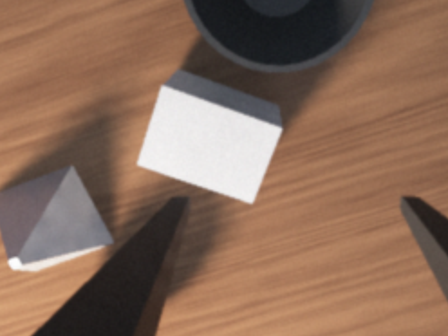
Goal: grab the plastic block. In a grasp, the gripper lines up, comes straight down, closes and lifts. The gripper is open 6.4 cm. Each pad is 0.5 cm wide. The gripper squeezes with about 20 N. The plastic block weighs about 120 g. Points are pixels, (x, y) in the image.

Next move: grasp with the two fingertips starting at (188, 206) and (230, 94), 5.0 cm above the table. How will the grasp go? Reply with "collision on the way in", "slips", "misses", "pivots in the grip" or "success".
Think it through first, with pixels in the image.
Way in: clear.
Between the pads: nothing. They close 0.3 cm short of it.
Answer: misses
